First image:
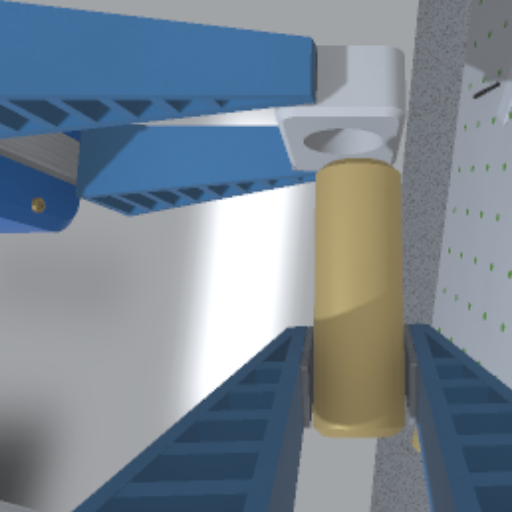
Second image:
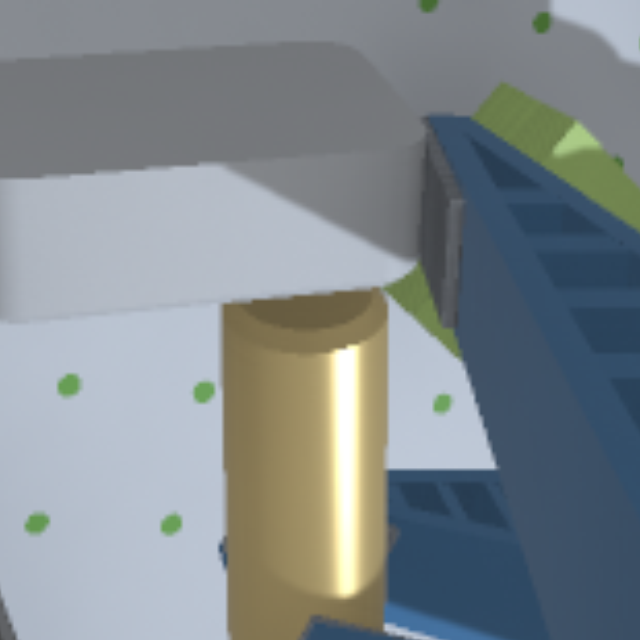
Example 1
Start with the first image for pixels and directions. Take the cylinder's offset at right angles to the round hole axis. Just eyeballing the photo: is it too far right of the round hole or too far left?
It's too far right.

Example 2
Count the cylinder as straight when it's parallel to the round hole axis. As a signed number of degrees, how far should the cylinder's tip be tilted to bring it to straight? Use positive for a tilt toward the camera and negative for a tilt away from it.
+2°

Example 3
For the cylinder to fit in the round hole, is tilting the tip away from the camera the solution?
No

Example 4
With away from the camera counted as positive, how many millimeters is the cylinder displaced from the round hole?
-13 mm

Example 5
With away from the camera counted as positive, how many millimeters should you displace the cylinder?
13 mm
